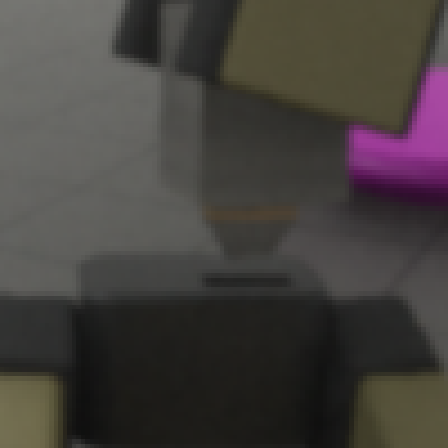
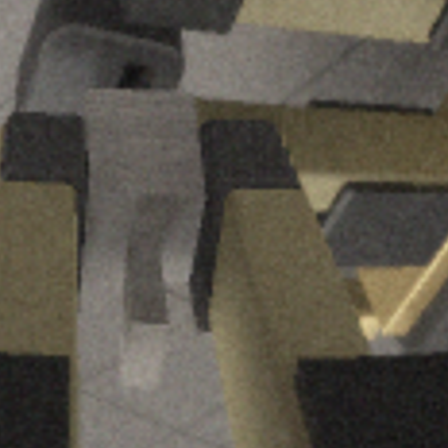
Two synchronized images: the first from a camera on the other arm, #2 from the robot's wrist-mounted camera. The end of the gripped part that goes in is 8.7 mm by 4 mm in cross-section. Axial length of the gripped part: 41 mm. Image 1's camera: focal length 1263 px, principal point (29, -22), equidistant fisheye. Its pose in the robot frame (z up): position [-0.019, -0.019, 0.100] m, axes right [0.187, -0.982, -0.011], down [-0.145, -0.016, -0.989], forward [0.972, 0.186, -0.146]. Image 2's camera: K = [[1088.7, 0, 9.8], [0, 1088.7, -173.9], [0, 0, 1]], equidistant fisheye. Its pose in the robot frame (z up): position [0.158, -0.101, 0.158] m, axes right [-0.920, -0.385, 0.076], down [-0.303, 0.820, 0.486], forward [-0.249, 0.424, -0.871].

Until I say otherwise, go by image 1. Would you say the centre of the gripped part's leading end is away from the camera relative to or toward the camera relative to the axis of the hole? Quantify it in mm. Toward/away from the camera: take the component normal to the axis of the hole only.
0 mm
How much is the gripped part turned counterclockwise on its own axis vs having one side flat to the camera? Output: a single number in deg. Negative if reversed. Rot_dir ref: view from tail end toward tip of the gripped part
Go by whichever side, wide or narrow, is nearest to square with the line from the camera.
+21
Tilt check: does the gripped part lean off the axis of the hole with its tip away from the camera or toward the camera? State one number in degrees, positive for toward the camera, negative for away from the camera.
0
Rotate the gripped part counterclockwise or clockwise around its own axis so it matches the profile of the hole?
clockwise
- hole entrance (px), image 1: (246, 280)
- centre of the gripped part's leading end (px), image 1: (247, 256)
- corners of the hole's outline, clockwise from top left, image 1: (199, 275), (288, 275), (294, 285), (203, 285)
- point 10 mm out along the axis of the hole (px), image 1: (250, 180)
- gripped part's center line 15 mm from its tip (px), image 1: (253, 104)
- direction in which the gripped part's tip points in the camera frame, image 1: [-0.02, 1.00, 0.00]
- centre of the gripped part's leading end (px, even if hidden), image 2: (132, 102)
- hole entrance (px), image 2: (132, 90)
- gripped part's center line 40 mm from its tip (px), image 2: (143, 345)
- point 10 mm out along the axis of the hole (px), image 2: (134, 140)
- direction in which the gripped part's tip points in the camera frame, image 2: [0.06, -0.44, 0.90]
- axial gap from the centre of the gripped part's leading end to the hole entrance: 2 mm
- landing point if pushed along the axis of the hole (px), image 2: (132, 90)
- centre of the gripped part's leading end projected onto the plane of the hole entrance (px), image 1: (246, 280)
